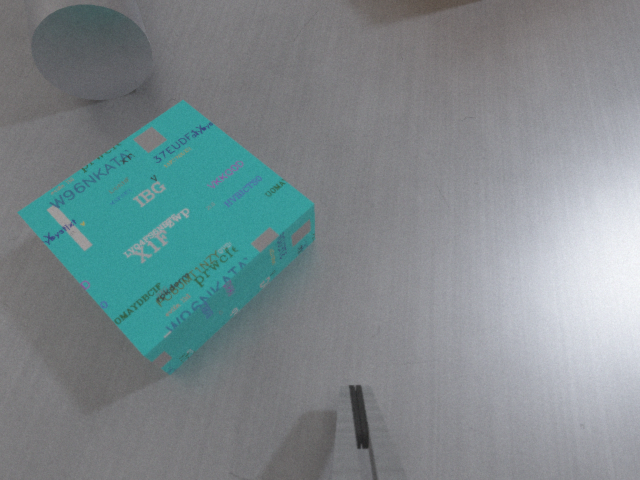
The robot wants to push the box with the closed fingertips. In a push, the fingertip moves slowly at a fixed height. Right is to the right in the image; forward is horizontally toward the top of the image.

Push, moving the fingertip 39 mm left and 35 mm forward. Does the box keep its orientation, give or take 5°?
Yes

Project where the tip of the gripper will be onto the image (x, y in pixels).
(226, 273)
